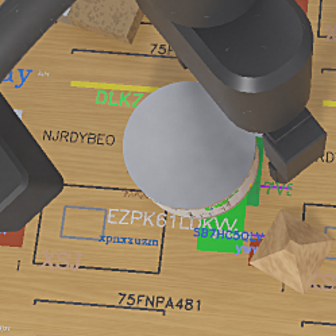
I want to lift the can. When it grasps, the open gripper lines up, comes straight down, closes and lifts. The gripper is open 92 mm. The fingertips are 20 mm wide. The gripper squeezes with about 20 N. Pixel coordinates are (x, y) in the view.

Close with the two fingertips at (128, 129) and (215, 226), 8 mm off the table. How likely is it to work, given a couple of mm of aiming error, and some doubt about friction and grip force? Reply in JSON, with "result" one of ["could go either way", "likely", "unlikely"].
{"result": "likely"}
